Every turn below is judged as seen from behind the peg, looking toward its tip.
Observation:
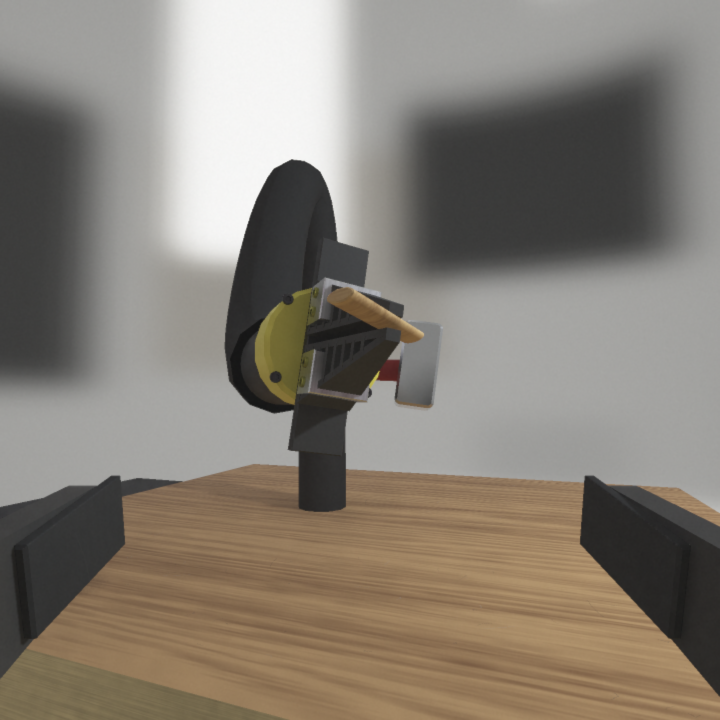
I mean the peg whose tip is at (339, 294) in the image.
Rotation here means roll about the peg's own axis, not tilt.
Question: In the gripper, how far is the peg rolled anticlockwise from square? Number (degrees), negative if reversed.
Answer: -13
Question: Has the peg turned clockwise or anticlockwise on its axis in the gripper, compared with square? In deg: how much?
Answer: clockwise, 13 degrees
